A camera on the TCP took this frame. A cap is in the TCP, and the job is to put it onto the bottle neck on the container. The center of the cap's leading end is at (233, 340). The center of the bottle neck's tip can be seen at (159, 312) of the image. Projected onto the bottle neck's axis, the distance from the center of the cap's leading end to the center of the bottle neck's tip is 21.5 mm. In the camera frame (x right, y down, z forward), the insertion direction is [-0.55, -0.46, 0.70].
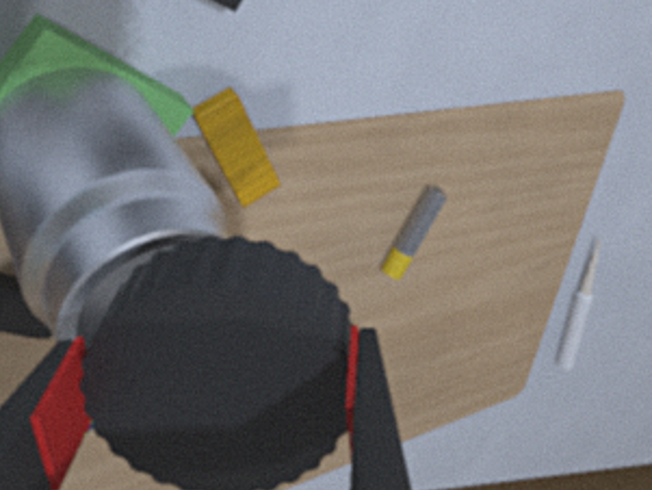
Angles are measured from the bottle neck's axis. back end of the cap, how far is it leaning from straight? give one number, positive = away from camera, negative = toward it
-18°
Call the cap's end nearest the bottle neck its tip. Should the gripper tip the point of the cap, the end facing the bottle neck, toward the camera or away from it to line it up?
Toward the camera
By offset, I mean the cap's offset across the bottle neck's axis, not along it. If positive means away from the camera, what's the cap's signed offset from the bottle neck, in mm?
-3.4 mm
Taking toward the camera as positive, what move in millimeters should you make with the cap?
-3.4 mm
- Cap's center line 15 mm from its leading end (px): (219, 392)
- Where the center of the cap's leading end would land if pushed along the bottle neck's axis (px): (196, 278)
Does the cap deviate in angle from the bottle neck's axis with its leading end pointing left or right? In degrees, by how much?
Right, 28°
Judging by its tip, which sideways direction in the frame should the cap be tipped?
Left
